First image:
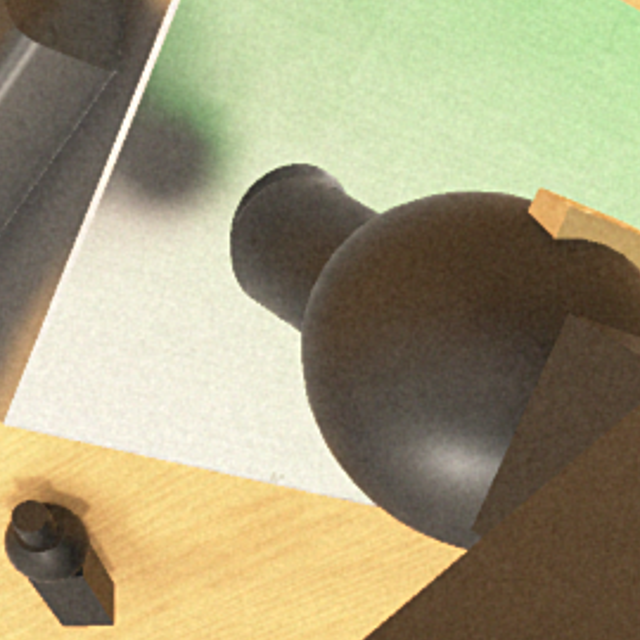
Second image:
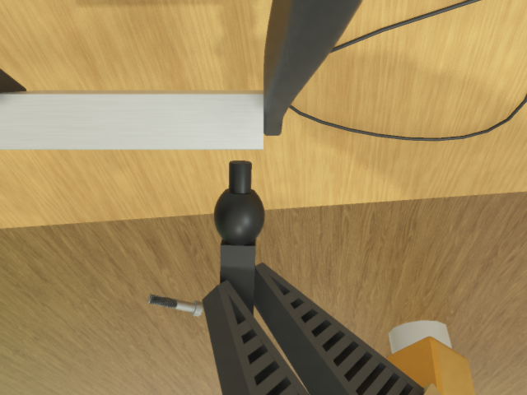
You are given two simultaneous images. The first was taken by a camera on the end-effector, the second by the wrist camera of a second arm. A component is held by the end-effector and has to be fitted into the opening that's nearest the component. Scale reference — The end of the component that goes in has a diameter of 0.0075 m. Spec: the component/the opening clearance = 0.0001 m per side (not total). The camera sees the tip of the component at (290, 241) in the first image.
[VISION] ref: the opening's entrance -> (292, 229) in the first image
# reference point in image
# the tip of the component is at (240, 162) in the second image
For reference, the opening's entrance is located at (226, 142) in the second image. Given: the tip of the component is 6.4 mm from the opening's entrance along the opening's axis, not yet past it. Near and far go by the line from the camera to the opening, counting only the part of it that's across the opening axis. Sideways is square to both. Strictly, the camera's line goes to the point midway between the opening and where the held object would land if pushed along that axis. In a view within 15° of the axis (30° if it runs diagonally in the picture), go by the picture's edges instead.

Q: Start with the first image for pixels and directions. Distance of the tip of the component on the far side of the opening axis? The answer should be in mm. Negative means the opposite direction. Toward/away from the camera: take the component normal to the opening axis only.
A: -4.3
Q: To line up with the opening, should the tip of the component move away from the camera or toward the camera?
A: Away
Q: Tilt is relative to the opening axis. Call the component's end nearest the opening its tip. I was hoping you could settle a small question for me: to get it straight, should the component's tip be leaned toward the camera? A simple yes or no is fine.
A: No
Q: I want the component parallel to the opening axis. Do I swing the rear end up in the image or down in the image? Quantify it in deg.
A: Up, 0.2 degrees
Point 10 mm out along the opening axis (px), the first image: (388, 289)
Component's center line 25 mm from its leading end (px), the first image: (580, 428)
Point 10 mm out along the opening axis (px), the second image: (227, 173)
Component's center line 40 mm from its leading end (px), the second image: (238, 275)
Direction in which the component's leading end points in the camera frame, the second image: [0.03, -0.97, -0.24]
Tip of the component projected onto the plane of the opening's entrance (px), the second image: (240, 142)
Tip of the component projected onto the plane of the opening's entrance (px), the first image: (230, 202)
